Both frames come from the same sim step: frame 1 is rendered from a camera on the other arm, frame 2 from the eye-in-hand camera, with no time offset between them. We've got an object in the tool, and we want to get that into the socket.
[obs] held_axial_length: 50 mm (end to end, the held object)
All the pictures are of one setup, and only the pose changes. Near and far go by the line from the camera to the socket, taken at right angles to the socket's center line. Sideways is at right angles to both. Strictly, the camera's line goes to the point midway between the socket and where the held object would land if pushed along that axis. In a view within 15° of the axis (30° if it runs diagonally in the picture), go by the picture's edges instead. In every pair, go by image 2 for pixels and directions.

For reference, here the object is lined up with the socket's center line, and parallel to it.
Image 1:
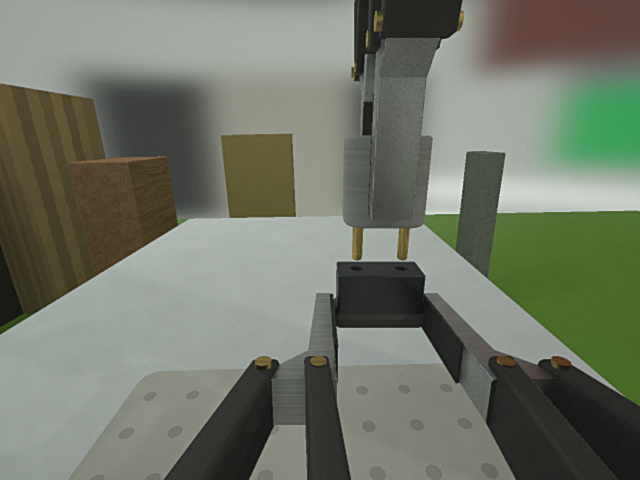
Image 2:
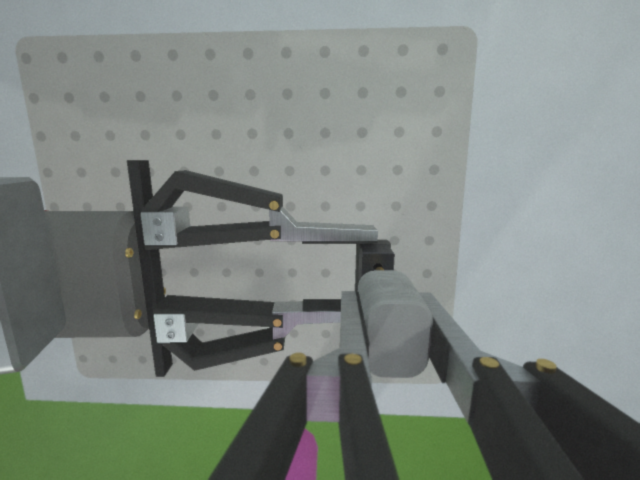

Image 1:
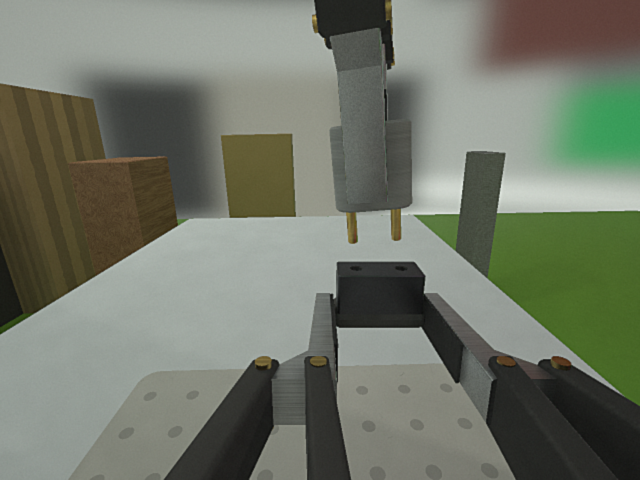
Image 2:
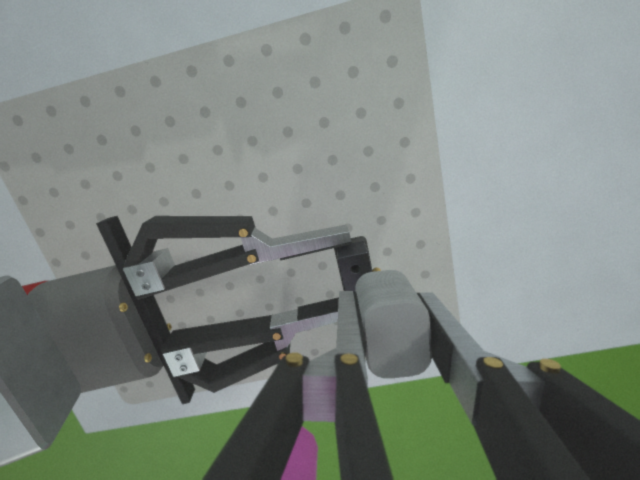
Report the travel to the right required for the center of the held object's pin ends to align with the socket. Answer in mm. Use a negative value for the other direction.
-9.1

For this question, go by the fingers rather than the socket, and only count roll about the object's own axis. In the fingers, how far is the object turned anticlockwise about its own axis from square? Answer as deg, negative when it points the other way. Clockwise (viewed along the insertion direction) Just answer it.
9

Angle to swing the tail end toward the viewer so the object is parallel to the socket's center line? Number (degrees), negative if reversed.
-6
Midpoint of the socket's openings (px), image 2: (359,285)
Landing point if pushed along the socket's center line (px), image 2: (375,280)
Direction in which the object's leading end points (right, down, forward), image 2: [0.03, -0.24, 0.97]

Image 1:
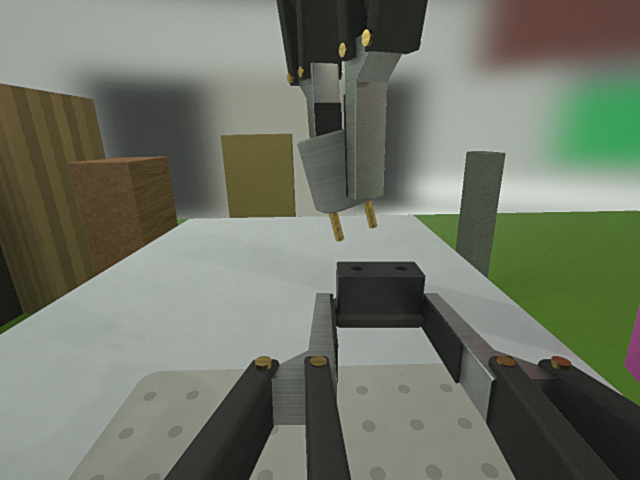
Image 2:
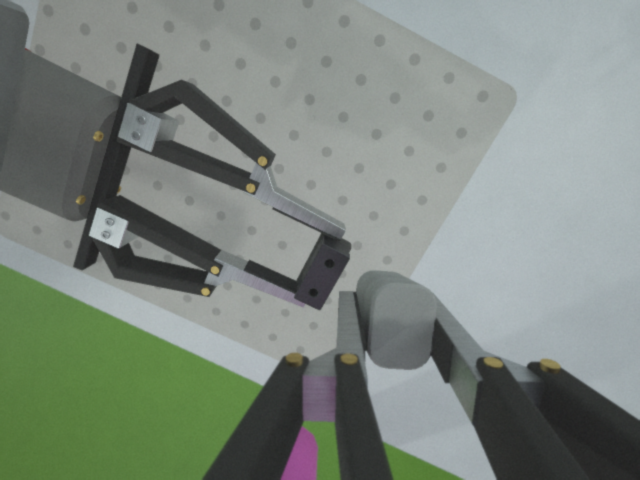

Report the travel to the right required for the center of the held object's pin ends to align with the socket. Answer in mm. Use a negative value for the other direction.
-26.0

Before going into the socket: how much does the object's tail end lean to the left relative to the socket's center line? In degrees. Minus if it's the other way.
-8

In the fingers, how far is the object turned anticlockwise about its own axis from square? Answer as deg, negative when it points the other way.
-4

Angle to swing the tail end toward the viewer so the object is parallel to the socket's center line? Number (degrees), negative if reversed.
-13
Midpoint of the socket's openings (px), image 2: (321,278)
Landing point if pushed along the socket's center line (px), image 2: (370,290)
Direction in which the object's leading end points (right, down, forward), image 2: [-0.06, -0.05, 1.00]

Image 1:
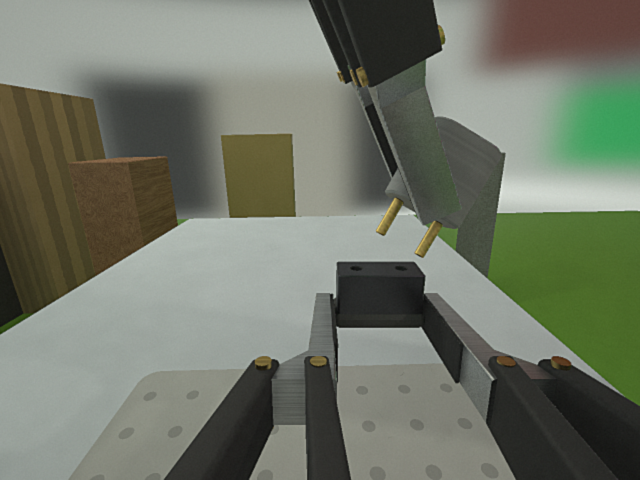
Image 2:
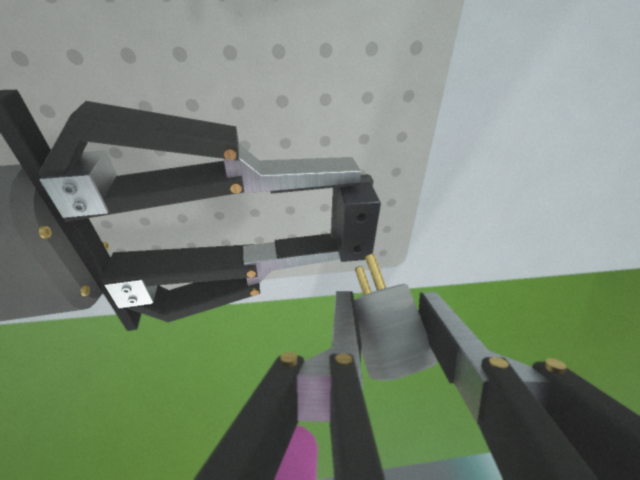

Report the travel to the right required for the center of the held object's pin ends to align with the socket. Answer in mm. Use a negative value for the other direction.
2.5

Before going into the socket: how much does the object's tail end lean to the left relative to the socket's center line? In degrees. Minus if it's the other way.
0

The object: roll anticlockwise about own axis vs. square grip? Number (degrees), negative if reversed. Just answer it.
-10

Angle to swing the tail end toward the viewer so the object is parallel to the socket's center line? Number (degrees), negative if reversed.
31
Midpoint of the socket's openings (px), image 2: (359,234)
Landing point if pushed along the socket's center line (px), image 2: (358,246)
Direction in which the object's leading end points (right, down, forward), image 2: [-0.28, -0.91, 0.31]

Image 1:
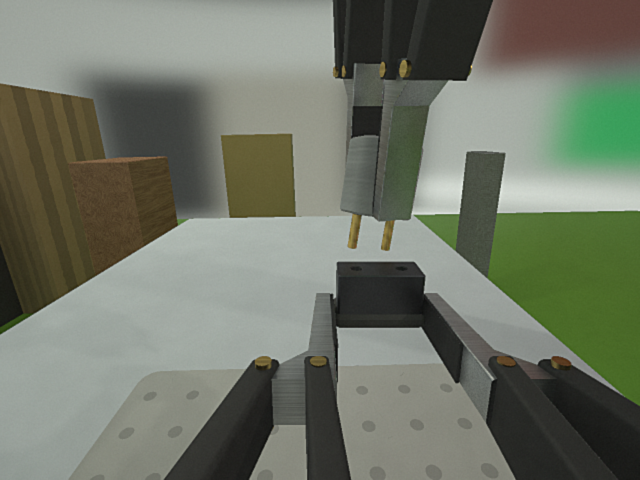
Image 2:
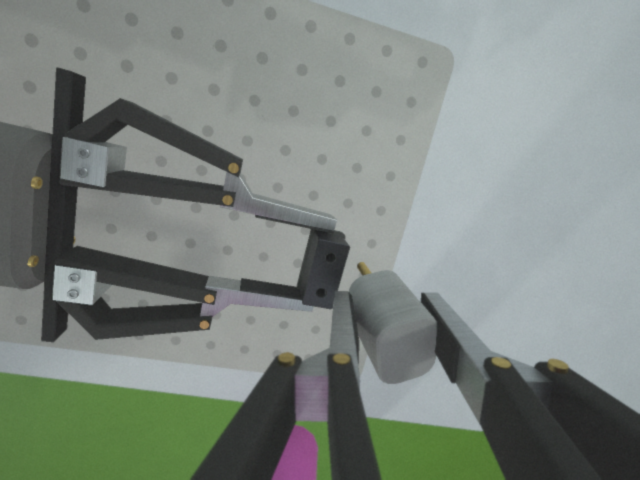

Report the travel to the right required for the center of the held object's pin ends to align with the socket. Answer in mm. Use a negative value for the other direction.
-14.8

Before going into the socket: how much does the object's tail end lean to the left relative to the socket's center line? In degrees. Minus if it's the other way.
-1

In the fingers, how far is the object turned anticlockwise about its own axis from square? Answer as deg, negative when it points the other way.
8

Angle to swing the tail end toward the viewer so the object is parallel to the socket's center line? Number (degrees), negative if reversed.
12
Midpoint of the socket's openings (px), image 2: (325,275)
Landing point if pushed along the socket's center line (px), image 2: (361,279)
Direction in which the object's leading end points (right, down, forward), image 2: [-0.23, -0.43, 0.87]

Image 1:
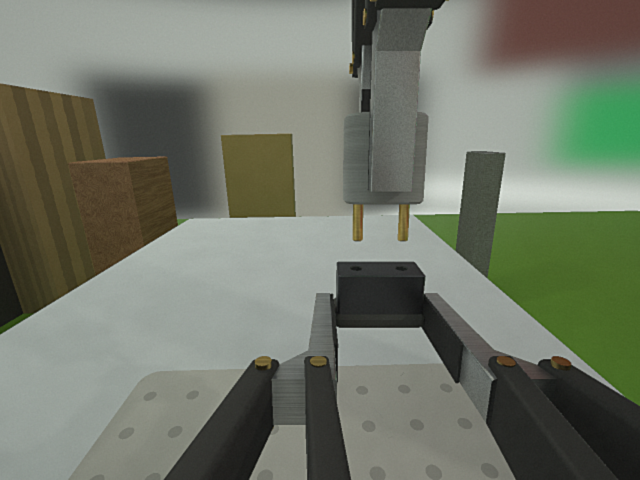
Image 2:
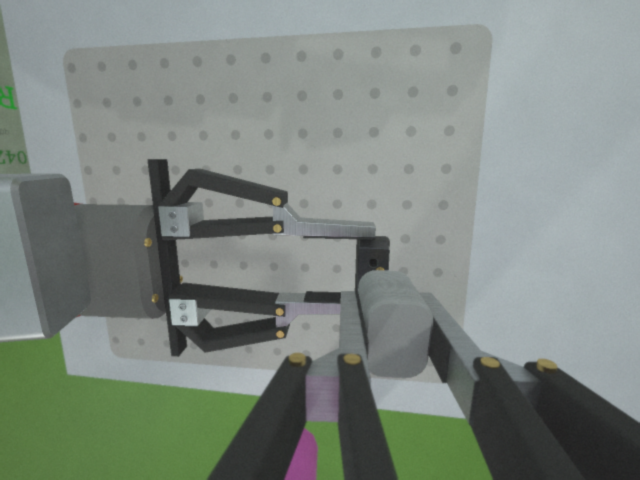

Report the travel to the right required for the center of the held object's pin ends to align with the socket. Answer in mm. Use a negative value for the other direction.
-2.4

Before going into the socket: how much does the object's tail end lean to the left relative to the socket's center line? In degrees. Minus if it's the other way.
-6

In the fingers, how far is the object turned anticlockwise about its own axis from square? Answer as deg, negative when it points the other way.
-2
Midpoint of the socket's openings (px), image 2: (372,279)
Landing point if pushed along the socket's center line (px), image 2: (377,280)
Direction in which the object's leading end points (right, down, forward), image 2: [0.03, -0.24, 0.97]
